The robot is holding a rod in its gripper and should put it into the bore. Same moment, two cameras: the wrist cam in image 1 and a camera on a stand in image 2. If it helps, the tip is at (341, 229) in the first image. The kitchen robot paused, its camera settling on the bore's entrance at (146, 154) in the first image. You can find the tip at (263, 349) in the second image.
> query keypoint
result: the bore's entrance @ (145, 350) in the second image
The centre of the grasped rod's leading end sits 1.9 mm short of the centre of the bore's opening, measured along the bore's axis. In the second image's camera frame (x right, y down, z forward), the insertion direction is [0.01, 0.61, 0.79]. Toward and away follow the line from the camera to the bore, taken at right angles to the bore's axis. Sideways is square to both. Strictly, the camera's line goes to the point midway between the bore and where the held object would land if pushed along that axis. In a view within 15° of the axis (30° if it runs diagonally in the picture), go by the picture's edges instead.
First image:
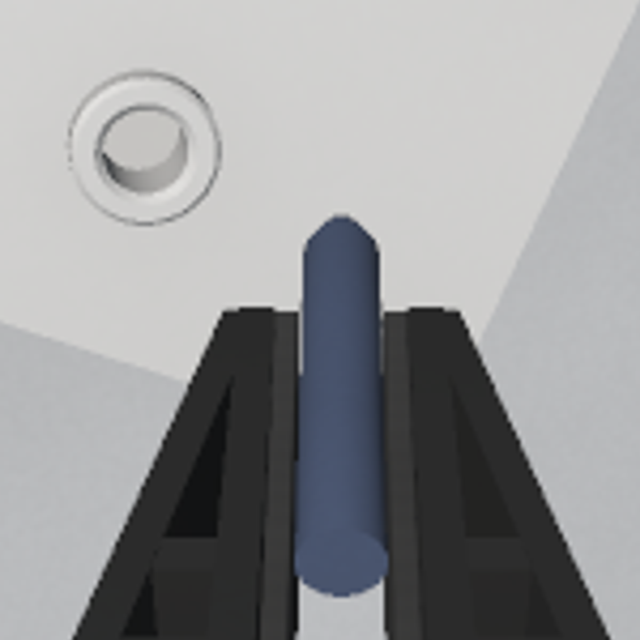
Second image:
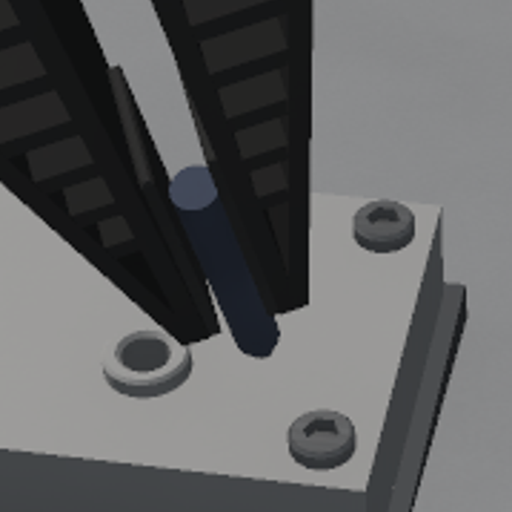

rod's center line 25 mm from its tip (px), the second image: (206, 215)
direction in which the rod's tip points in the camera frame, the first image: [0.00, -0.62, 0.78]
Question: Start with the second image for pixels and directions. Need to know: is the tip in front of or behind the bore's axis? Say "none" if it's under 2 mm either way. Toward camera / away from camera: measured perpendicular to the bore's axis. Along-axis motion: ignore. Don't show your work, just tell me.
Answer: in front
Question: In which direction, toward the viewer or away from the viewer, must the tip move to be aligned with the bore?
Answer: away
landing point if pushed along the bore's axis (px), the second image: (264, 362)
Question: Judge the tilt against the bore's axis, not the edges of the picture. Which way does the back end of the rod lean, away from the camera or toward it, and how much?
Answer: Toward the camera, 17 degrees.
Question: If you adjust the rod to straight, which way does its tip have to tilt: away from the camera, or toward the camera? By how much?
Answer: Toward the camera, 17 degrees
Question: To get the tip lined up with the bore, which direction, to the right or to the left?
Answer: left
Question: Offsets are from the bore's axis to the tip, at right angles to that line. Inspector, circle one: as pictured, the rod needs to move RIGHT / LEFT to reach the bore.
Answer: Left
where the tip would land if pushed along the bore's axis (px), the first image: (335, 220)
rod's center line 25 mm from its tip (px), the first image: (341, 501)
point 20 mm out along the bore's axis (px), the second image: (118, 196)
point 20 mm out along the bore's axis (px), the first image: (181, 259)
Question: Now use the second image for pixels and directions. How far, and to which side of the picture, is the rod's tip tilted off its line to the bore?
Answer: 9° to the right
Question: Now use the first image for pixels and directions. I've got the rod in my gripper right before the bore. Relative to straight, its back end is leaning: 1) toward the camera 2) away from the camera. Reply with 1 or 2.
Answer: 2
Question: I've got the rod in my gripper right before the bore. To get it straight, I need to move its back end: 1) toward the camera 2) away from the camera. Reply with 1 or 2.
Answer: 1
